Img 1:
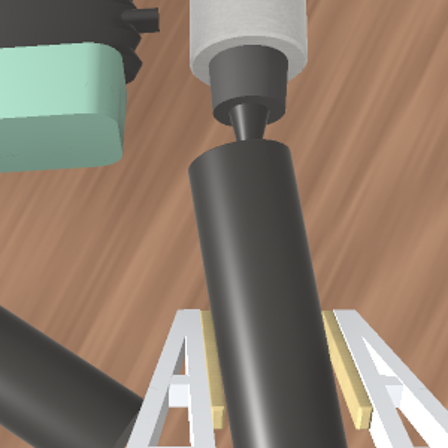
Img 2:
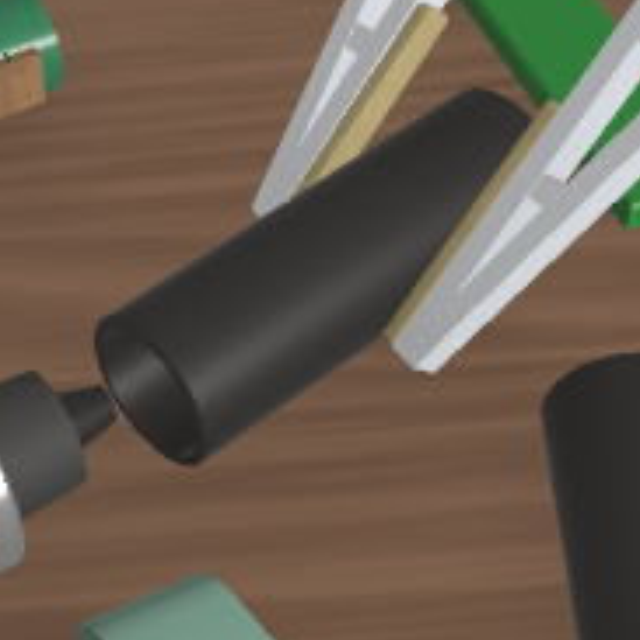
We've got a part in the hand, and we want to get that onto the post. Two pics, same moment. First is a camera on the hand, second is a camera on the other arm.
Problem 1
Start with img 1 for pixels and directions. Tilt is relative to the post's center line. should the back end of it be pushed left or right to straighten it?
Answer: left

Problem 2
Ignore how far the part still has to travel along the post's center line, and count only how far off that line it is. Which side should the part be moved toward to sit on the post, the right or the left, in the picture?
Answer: right

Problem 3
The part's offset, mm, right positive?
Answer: -2 mm

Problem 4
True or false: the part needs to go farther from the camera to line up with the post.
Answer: True
